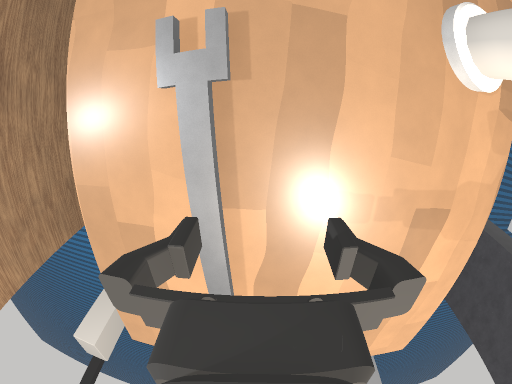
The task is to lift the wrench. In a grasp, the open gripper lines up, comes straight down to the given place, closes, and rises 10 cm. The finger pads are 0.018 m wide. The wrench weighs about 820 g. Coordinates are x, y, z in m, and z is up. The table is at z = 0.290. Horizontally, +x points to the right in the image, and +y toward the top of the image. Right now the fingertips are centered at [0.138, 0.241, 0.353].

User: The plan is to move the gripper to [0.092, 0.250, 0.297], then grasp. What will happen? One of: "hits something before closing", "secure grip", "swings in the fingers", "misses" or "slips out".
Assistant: secure grip

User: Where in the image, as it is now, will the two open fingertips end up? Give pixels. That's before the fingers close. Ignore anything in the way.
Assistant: [163, 182] and [250, 182]

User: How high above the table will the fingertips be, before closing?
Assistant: 0.007 m
